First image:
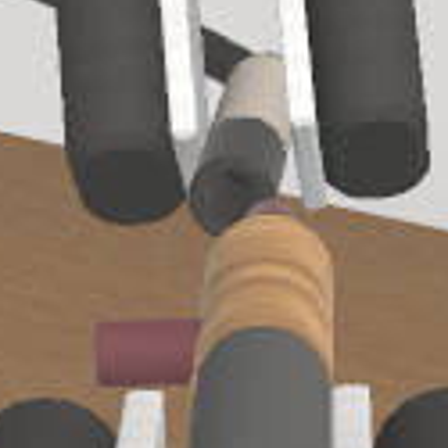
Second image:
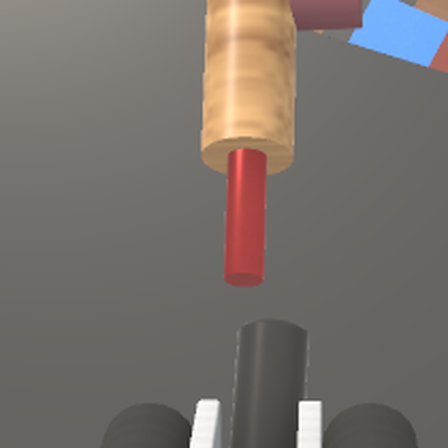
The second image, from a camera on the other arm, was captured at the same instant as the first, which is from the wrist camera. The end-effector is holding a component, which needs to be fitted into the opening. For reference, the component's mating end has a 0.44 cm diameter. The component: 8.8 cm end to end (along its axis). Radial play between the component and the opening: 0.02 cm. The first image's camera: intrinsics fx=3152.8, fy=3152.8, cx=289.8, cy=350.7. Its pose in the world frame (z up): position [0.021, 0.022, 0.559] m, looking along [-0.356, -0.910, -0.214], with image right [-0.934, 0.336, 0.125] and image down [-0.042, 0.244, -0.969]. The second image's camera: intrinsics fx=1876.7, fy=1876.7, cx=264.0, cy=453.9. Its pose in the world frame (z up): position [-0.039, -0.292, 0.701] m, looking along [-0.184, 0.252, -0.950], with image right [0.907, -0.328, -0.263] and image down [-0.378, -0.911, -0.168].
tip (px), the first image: (271, 224)

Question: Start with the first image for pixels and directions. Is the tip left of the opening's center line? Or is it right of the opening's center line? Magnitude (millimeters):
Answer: 4 mm right

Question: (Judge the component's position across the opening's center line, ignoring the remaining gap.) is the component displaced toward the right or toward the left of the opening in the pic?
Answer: toward the right

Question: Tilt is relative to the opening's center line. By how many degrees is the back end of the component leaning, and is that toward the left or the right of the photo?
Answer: 3°, toward the right.

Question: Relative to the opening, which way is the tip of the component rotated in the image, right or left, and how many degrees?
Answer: Left, 3 degrees
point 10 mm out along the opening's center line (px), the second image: (280, 241)
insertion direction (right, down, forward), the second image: [-0.07, 0.97, -0.25]
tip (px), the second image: (243, 280)
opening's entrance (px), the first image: (231, 199)

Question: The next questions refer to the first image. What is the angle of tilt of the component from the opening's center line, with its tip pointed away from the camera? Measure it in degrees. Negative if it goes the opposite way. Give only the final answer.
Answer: -1

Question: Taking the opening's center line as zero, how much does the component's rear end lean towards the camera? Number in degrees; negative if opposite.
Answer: -1
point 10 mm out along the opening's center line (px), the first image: (222, 230)
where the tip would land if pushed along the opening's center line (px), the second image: (240, 330)
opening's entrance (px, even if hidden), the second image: (274, 329)
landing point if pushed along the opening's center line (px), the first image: (275, 206)
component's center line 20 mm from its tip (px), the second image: (248, 111)
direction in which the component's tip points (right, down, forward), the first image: [0.01, -0.32, 0.95]
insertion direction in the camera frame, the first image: [0.06, -0.30, 0.95]
